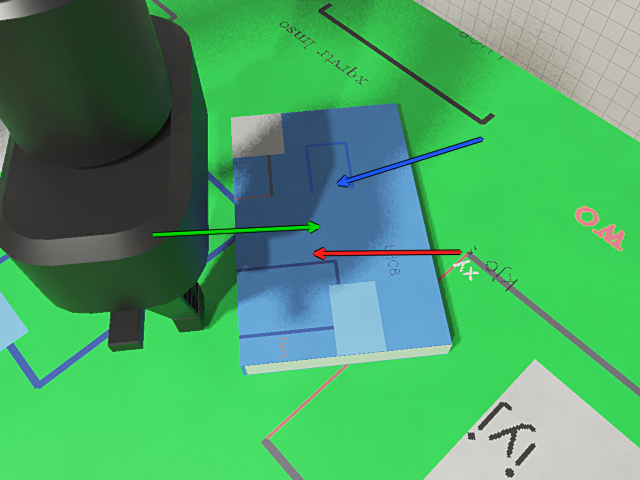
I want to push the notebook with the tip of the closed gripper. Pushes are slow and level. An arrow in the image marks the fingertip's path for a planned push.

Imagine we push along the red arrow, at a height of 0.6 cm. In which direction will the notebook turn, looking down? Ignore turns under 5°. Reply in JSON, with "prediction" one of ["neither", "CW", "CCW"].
{"prediction": "CW"}
